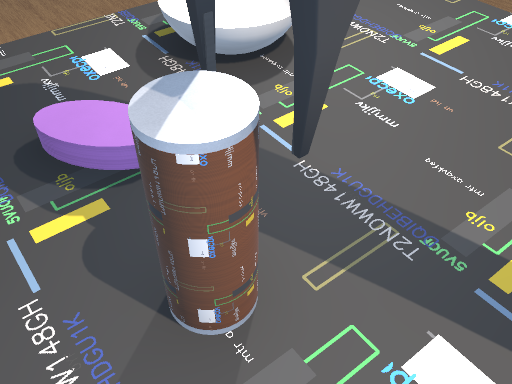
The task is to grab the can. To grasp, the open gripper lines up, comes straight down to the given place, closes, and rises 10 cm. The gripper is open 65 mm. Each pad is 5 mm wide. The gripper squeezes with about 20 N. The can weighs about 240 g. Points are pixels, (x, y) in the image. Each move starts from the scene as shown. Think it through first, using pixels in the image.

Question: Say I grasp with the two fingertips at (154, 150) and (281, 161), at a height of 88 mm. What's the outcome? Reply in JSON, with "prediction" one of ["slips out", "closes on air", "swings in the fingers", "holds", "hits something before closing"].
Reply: Way in: clear.
The fingers overlap it by 46 mm from their tips.
They meet a corner or a slope.
That's too steep for friction to hold.
Answer: {"prediction": "slips out"}

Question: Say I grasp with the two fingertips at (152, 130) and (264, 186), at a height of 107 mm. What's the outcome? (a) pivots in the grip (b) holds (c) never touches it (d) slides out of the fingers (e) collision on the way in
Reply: Way in: clear.
The fingers overlap it by 27 mm from their tips.
Width at the pads: 53 mm
Once gripped, the pads press on it head-on.
Weight: about 240 g
Center of mass: (205, 217), 1 mm horizontally from the middle of where it's gripped
The pads can hold that.
Answer: b
